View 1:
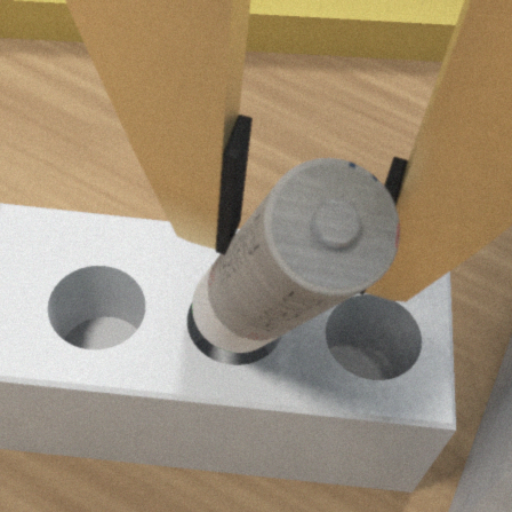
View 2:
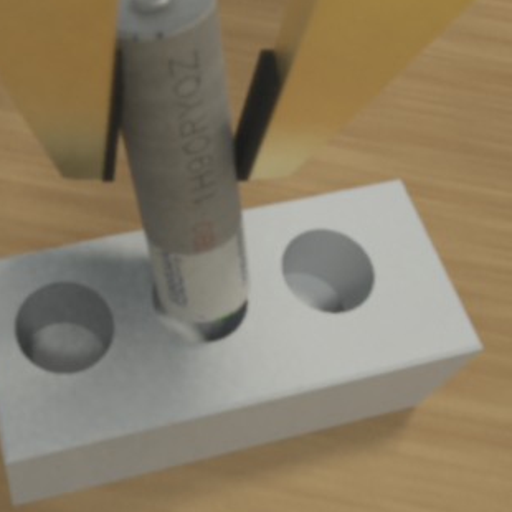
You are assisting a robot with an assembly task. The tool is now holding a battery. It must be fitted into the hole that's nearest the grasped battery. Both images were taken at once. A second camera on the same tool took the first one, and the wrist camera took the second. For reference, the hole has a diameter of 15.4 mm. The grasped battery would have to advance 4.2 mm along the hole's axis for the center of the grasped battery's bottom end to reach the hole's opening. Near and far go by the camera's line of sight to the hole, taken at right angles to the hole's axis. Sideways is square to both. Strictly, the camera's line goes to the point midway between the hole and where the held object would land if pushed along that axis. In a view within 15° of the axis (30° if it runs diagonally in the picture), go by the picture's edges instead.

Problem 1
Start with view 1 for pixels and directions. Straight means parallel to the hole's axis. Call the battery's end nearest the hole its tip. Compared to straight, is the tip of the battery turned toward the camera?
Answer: No
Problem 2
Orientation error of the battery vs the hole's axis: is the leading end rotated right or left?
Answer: Left
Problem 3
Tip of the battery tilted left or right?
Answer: Left
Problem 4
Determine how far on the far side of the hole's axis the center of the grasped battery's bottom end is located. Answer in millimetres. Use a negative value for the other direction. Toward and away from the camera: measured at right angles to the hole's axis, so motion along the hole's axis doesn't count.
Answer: +0.2
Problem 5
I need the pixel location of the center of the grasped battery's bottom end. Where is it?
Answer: [237, 306]
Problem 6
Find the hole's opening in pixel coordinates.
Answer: [235, 321]
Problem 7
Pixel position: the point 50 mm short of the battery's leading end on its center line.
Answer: [334, 224]
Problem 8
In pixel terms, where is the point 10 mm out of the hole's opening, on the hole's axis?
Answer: [239, 288]
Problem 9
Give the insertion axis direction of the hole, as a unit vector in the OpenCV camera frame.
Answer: [-0.06, 0.50, 0.86]
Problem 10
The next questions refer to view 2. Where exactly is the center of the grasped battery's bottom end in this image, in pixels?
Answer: [204, 287]
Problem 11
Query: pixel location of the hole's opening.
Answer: [200, 297]
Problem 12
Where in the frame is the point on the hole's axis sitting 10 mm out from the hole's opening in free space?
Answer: [209, 269]
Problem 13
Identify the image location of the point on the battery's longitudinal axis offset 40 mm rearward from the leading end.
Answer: [166, 73]
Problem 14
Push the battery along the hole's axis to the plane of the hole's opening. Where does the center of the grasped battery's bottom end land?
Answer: [200, 298]
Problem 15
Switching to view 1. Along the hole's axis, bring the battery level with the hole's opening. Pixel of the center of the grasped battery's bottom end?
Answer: [235, 320]
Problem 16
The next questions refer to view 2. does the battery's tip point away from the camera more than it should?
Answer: no
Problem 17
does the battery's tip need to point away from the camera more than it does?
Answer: yes
